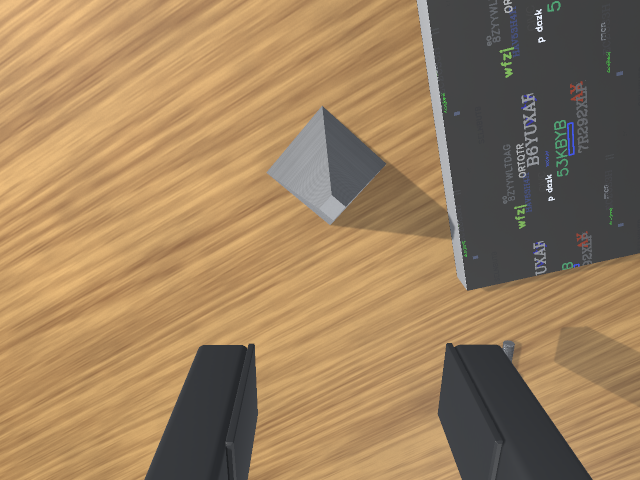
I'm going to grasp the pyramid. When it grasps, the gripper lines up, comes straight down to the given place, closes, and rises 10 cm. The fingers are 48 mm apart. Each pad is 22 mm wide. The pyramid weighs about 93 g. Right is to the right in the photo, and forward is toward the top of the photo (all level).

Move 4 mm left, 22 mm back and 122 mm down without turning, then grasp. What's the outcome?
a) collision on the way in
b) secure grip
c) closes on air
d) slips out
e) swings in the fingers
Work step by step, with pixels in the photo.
Open fingertips: (276, 268) and (367, 268)
Their height above the table: 66 mm
Way in: clear.
Between the pads: nothing. They close 15 mm to the side of it.
Answer: c
